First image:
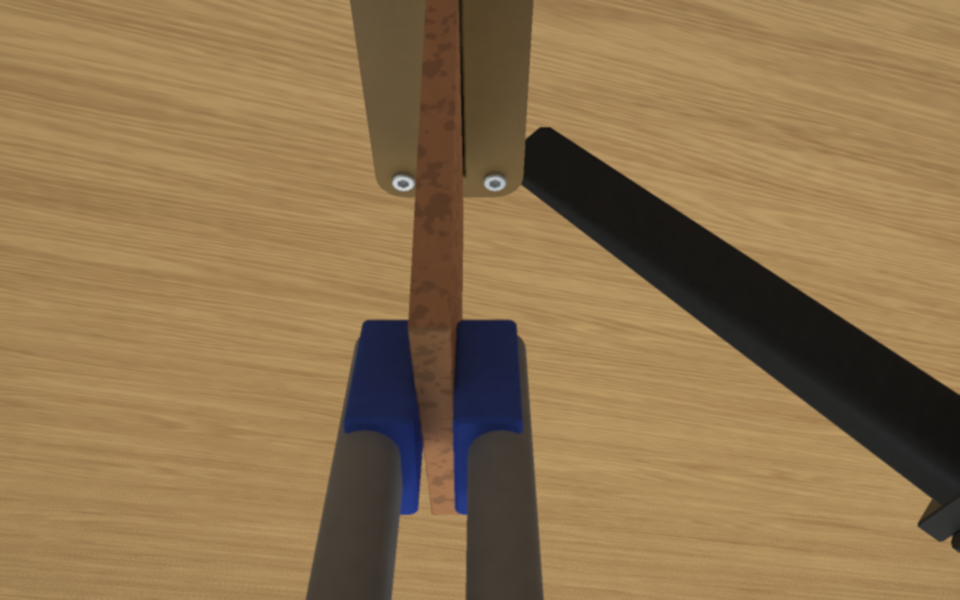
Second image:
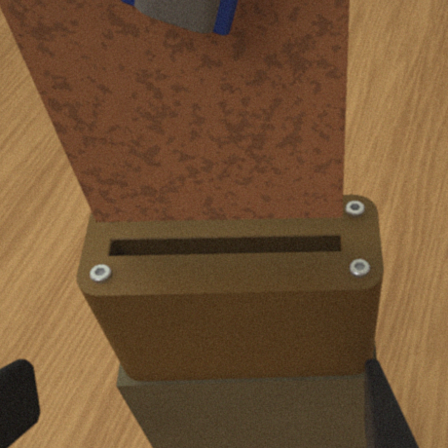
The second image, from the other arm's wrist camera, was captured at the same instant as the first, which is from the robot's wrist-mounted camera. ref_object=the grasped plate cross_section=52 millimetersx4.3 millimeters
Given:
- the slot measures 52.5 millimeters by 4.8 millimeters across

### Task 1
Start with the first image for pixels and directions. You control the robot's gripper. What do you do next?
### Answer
It's lined up and straight, so guide it straight in.
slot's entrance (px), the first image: (449, 71)
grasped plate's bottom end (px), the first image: (448, 112)
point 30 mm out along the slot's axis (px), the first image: (445, 204)
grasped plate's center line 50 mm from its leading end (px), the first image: (440, 379)
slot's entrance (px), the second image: (226, 244)
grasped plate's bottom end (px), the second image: (221, 213)
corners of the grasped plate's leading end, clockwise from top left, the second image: (99, 207), (341, 203), (342, 218), (96, 222)
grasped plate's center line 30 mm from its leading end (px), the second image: (196, 90)
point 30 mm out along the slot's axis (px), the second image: (205, 138)
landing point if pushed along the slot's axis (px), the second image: (227, 244)
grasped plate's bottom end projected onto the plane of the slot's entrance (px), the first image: (449, 70)
